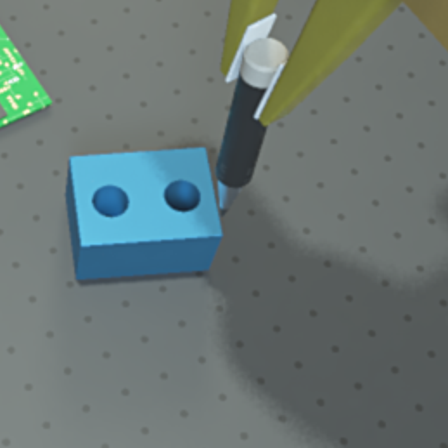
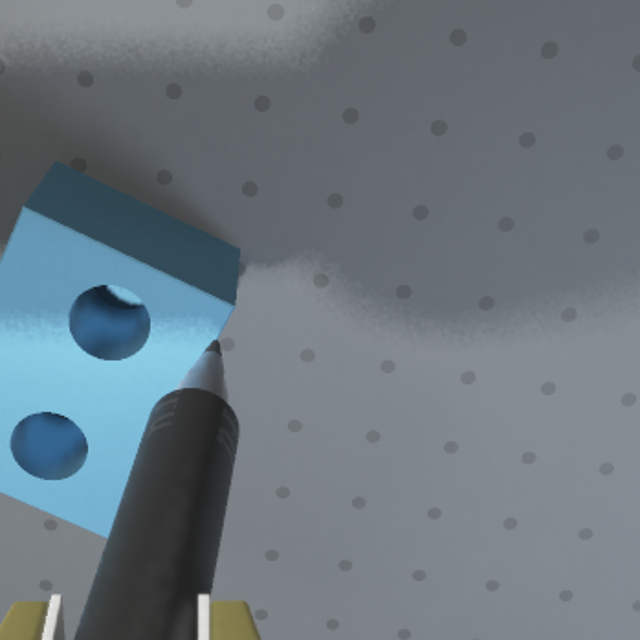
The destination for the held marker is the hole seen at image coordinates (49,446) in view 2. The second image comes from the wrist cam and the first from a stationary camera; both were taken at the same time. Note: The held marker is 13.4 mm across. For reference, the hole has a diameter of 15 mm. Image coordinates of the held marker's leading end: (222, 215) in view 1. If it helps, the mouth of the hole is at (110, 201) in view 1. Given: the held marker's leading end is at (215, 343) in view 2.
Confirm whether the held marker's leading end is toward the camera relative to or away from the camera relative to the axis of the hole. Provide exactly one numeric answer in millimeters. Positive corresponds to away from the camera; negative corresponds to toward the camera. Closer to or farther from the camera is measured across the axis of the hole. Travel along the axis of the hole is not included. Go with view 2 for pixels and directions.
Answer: -36

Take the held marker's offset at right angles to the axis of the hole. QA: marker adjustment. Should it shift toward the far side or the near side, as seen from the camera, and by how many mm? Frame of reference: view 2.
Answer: Far side, 36 mm

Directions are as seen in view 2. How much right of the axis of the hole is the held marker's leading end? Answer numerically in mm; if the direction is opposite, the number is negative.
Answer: 24

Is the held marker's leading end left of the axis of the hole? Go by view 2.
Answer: No

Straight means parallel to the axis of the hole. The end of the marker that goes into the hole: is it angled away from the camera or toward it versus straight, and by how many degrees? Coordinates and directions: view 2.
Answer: Toward the camera, 2°

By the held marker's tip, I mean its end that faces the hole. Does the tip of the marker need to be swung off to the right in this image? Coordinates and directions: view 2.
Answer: No.

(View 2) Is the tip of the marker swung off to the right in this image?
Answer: Yes.
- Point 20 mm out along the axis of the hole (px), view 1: (115, 174)
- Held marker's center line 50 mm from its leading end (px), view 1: (243, 136)
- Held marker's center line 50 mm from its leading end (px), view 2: (171, 514)
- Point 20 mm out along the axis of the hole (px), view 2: (26, 505)
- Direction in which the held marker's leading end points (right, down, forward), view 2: [0.11, -0.41, 0.90]
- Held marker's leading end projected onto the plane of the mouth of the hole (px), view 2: (219, 313)
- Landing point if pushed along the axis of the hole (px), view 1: (216, 230)
